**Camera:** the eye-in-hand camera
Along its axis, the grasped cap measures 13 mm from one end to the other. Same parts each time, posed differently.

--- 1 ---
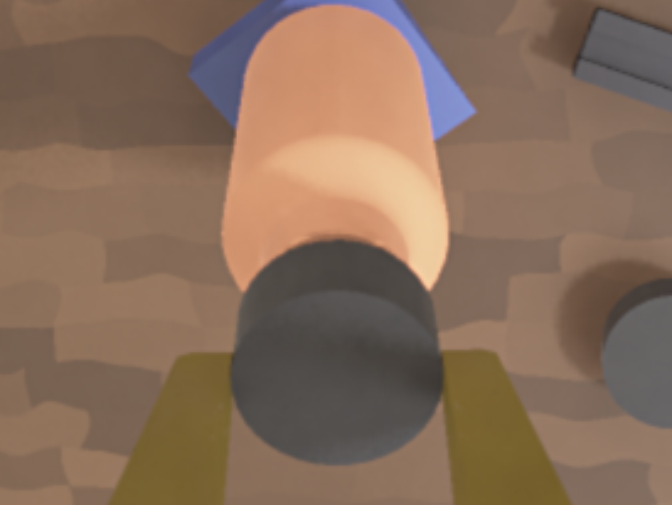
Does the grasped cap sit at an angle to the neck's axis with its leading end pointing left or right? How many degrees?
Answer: 0 degrees
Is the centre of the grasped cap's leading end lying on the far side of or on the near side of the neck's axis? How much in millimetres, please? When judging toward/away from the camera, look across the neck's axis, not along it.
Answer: 0 mm
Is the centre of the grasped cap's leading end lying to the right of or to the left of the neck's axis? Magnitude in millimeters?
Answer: 0 mm

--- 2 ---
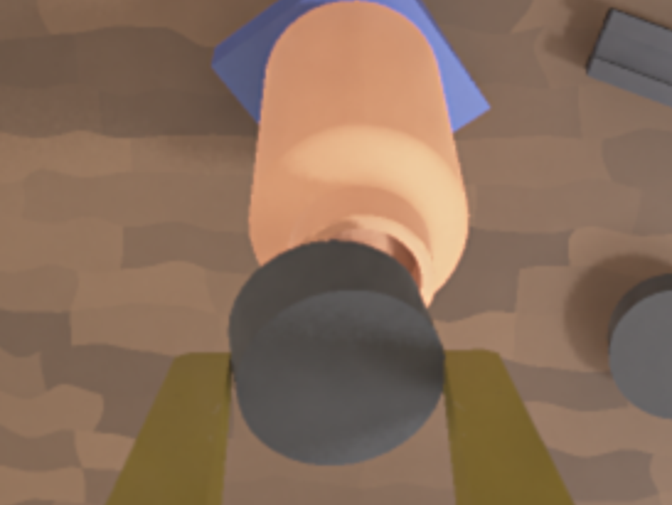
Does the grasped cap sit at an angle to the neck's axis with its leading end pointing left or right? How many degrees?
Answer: Left, 8 degrees
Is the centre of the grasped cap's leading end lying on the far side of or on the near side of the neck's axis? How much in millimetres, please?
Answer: Near side, 1 mm
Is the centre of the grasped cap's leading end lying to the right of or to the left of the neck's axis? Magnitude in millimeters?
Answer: Left, 5 mm

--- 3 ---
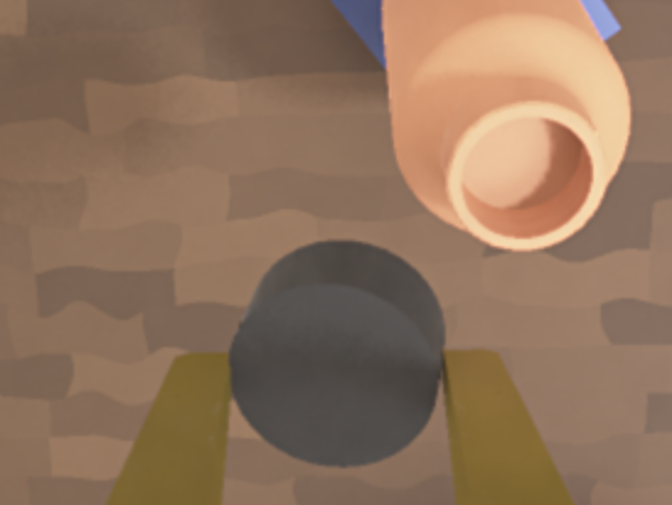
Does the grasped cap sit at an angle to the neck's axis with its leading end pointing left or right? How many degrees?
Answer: Right, 8 degrees
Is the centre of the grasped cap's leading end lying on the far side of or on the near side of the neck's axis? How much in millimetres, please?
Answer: Far side, 13 mm
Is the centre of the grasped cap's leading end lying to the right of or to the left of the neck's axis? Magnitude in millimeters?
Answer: Left, 25 mm

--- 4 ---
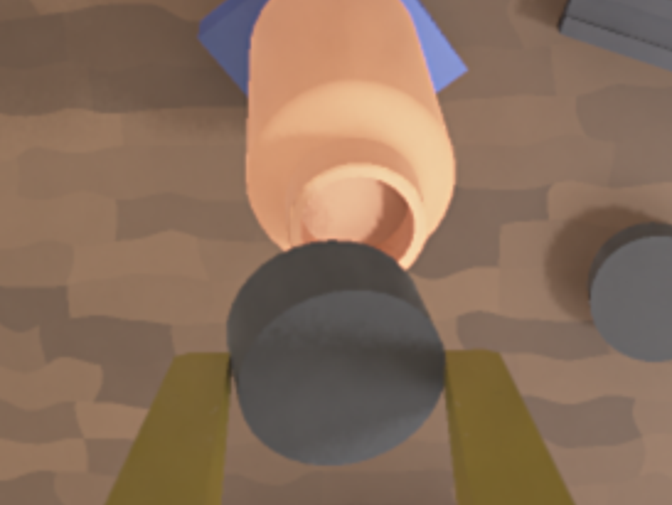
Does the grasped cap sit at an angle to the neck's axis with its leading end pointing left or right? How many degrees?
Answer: Left, 8 degrees
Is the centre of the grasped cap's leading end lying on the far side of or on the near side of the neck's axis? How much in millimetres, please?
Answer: 0 mm
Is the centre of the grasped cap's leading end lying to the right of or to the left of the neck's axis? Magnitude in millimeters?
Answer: Left, 6 mm

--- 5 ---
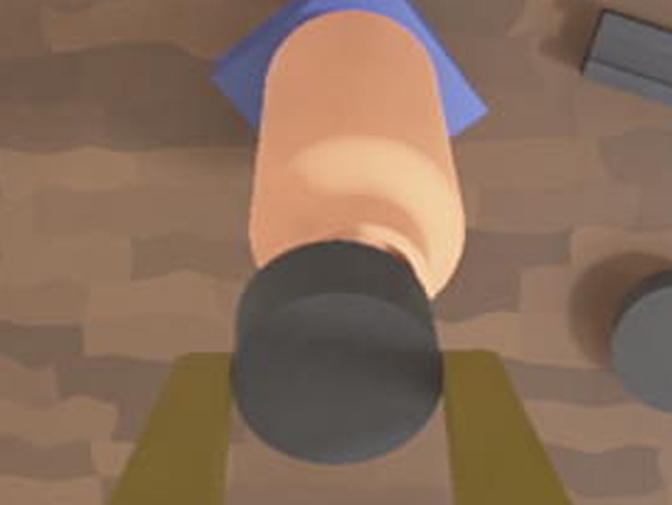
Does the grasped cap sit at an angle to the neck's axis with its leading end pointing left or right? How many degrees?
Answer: Left, 2 degrees
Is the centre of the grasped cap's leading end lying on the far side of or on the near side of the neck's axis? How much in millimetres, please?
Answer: Near side, 4 mm
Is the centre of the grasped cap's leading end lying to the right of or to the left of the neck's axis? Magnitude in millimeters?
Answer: Left, 4 mm

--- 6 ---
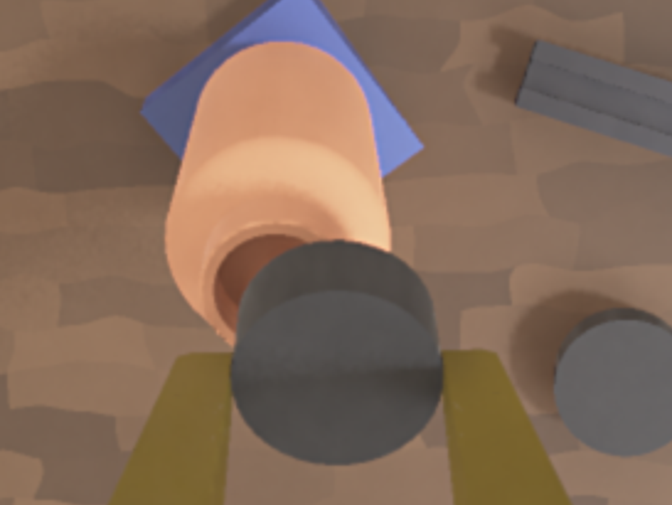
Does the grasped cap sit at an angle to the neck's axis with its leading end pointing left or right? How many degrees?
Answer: Right, 1 degree
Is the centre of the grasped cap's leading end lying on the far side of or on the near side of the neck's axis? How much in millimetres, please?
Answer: Far side, 1 mm
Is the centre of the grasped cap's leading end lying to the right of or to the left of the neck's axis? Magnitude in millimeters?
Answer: Right, 8 mm

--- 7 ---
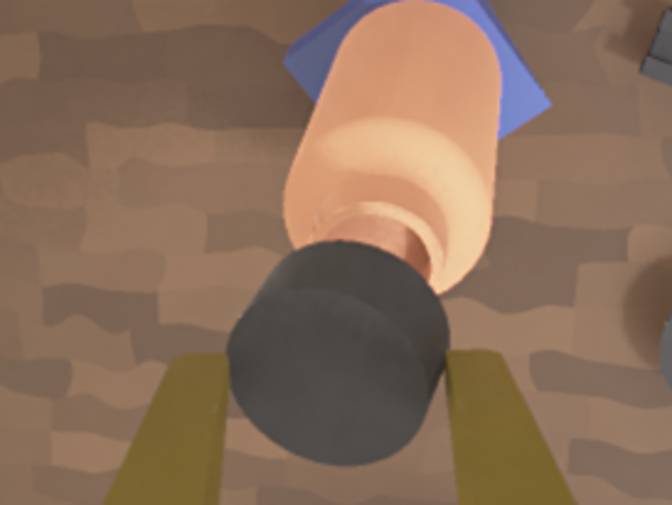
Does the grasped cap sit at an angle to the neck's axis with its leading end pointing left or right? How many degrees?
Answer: Right, 8 degrees
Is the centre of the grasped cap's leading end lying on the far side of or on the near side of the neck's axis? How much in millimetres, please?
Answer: Near side, 4 mm
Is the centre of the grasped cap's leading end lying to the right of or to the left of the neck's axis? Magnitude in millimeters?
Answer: Left, 1 mm

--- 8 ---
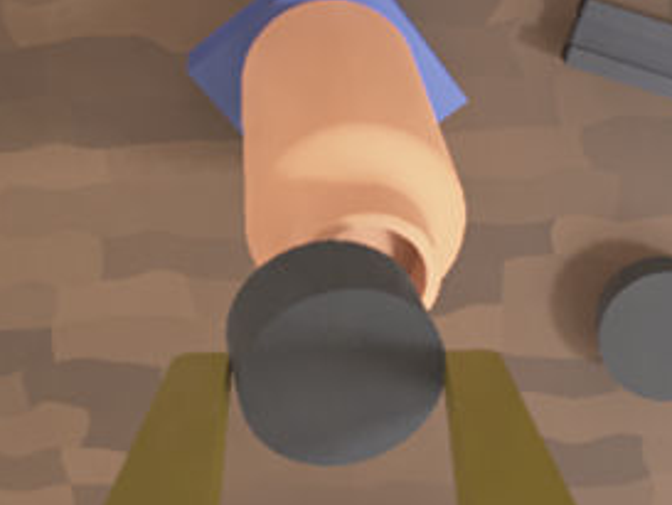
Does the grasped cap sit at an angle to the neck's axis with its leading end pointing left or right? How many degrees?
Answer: Left, 7 degrees
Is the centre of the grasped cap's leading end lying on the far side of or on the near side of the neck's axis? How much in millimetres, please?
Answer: Near side, 1 mm
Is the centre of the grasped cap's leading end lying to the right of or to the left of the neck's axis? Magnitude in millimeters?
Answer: Left, 7 mm
